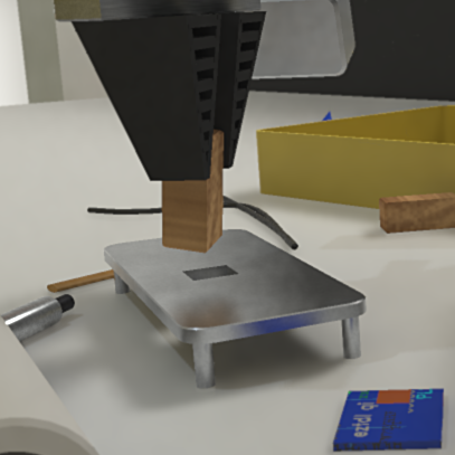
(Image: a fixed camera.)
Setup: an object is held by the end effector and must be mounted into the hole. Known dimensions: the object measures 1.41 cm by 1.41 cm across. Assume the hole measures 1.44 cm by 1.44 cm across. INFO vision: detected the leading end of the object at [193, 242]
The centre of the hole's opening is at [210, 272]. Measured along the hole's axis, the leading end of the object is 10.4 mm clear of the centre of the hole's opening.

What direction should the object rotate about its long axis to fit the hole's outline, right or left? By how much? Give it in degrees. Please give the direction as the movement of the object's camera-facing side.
36 deg right

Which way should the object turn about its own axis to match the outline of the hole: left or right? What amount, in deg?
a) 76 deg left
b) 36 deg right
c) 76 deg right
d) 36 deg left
b

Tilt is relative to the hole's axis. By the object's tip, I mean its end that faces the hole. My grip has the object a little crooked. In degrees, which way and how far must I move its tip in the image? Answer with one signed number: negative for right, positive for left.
-4°

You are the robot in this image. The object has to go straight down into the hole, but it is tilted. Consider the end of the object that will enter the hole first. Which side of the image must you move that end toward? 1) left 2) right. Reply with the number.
2

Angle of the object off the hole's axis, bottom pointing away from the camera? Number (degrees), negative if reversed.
13

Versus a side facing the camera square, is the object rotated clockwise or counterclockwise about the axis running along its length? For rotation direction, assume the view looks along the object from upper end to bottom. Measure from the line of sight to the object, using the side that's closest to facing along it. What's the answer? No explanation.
clockwise

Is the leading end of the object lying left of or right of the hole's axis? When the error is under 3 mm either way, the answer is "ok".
left

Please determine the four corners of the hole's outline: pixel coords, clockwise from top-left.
[182, 271], [226, 264], [239, 273], [193, 280]

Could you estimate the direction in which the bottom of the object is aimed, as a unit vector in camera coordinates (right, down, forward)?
[-0.09, 0.92, 0.38]

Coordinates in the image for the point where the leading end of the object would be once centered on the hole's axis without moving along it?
[207, 240]

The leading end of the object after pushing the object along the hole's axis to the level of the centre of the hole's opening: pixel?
[195, 274]

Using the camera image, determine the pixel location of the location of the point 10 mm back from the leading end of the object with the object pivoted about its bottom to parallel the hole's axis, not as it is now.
[190, 211]
